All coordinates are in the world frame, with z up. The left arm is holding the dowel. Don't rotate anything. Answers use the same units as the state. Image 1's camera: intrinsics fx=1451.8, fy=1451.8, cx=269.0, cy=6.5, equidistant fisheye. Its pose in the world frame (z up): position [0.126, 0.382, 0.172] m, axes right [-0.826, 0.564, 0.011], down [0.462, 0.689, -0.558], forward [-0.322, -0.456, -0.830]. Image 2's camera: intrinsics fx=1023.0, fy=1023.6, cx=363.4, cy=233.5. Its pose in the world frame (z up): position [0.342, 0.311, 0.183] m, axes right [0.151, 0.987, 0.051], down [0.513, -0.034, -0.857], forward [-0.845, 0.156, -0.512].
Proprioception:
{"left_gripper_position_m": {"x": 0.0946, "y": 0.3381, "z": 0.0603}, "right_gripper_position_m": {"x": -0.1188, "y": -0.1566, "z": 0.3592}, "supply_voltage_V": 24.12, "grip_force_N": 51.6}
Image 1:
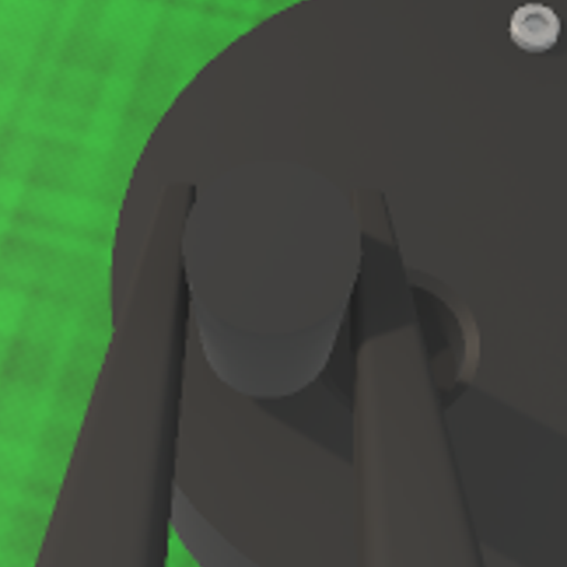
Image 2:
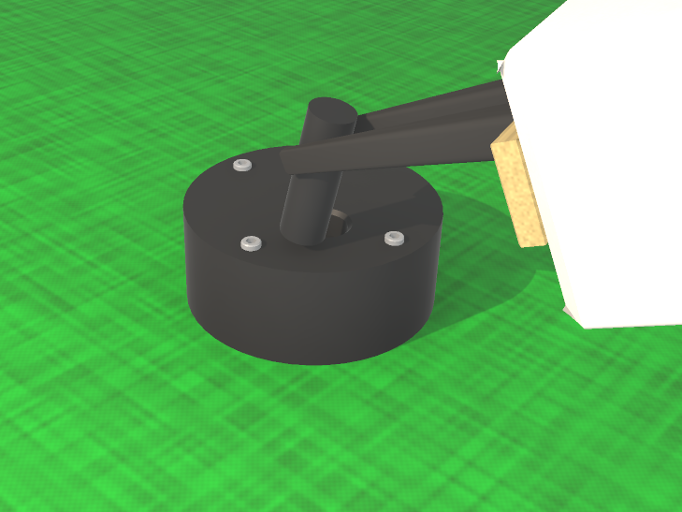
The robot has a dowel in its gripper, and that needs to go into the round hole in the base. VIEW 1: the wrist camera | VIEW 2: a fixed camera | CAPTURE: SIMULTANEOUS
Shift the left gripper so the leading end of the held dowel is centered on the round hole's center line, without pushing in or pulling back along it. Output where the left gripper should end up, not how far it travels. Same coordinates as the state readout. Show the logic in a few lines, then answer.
Now at {"x": 0.0946, "y": 0.3381, "z": 0.0603}
Move by {"x": -0.0111, "y": 0.0072, "z": 0.0000}
x: 0.0946 - 0.0111 = 0.0835
y: 0.3381 + 0.0072 = 0.3453
z: 0.0603 + 0.0000 = 0.0603
Final answer: {"x": 0.0835, "y": 0.3453, "z": 0.0603}

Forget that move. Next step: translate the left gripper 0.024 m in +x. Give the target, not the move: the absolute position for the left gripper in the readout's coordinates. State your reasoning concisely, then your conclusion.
Now at {"x": 0.0946, "y": 0.3381, "z": 0.0603}
Move by {"x": 0.0240, "y": 0.0000, "z": 0.0000}
x: 0.0946 + 0.0240 = 0.1186
y: 0.3381 + 0.0000 = 0.3381
z: 0.0603 + 0.0000 = 0.0603
Final answer: {"x": 0.1186, "y": 0.3381, "z": 0.0603}
